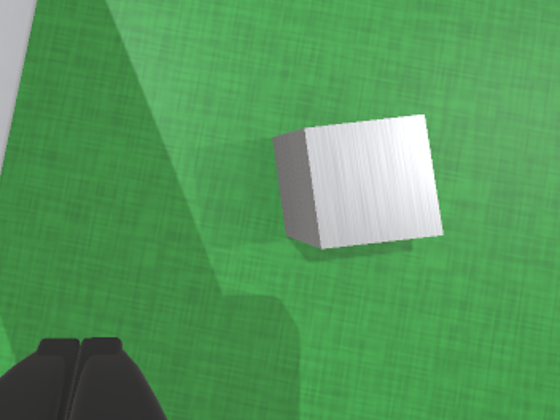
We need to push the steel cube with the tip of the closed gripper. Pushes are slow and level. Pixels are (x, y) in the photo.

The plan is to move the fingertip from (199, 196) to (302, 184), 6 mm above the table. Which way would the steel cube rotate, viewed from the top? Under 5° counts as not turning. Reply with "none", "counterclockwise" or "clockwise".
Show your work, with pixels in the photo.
In the photo, it goes mostly right.
The center of mass is at (348, 180). Projected to the push's height, it's at (333, 180).
The push's line passes through the center of mass.
Pushing right, through the center of mass, slides it with almost no turn.
Answer: none
